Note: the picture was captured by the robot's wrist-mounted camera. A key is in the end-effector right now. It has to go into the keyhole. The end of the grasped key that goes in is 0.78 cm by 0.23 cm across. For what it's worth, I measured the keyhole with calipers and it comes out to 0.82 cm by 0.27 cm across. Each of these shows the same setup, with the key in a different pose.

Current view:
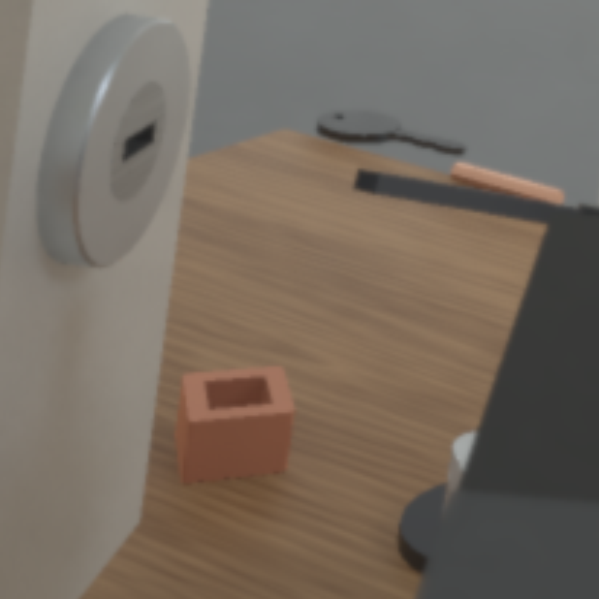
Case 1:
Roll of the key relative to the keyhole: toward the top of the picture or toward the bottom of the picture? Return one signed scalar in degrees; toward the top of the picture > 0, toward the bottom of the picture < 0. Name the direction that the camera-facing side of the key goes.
18

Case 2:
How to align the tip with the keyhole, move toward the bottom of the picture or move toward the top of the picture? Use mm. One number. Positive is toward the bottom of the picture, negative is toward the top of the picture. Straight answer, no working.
-1

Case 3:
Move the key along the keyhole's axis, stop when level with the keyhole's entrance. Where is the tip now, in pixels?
[125, 148]

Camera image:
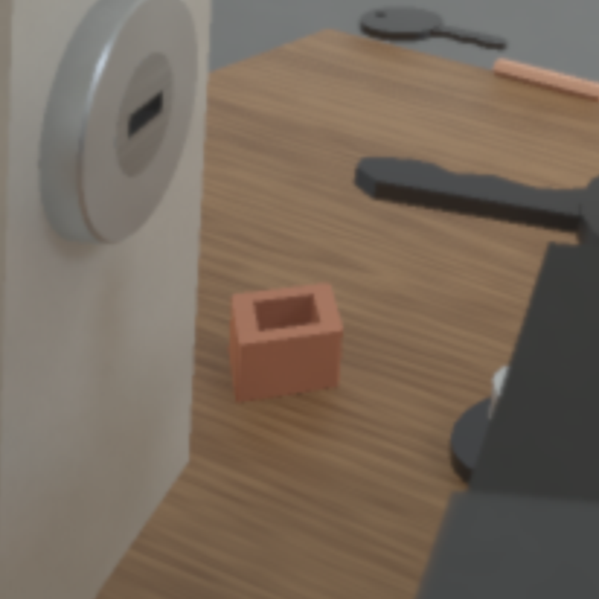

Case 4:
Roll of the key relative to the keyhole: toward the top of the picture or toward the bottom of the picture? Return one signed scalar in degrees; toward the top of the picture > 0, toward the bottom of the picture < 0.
0

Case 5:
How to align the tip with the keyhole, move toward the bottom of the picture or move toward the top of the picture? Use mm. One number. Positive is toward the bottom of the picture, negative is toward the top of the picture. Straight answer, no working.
-4

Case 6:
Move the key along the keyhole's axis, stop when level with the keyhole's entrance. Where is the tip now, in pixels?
[143, 148]

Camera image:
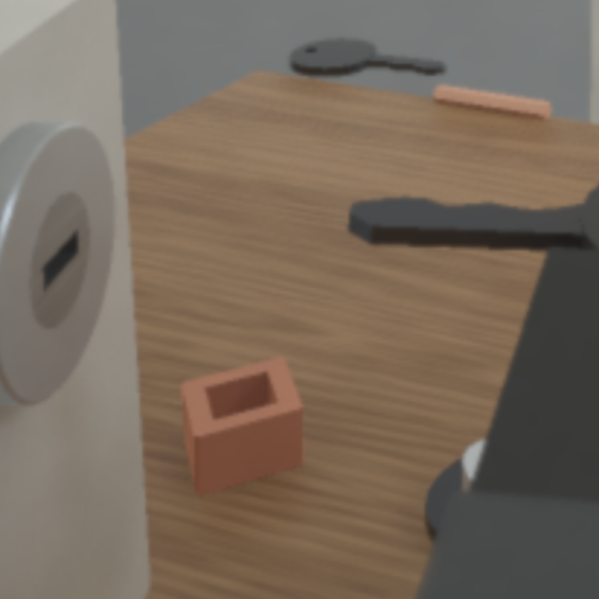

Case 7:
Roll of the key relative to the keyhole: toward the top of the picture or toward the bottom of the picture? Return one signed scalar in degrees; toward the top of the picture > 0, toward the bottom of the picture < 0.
-1

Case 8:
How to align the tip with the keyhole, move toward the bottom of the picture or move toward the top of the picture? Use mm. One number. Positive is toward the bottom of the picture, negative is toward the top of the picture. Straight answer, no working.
4

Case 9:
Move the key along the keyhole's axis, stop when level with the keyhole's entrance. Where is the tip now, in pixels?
[83, 218]
